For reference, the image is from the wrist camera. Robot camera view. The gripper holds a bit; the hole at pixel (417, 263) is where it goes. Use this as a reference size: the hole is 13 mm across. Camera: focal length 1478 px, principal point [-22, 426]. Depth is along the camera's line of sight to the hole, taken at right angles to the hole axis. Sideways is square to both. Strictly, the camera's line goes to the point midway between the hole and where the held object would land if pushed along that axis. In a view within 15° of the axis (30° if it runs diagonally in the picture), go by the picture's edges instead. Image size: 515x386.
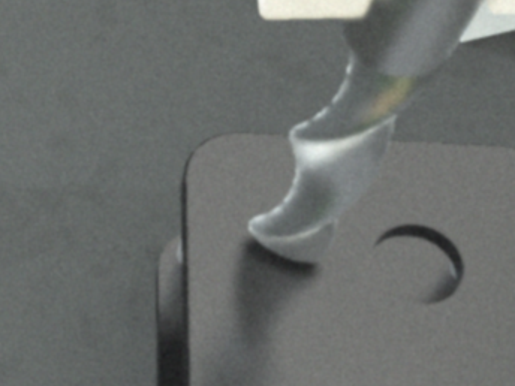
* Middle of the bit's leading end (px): [287, 239]
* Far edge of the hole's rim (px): [433, 229]
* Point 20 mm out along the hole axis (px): [464, 183]
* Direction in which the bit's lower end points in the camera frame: [0.01, 0.24, 0.97]
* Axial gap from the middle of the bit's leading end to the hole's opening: 2.4 mm
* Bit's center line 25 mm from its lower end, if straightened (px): [331, 132]
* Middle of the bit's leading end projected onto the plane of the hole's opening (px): [284, 248]
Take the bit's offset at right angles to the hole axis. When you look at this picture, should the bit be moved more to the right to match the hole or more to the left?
right
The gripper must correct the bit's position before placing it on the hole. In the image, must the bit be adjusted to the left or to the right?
To the right
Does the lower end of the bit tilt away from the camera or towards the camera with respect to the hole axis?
Away
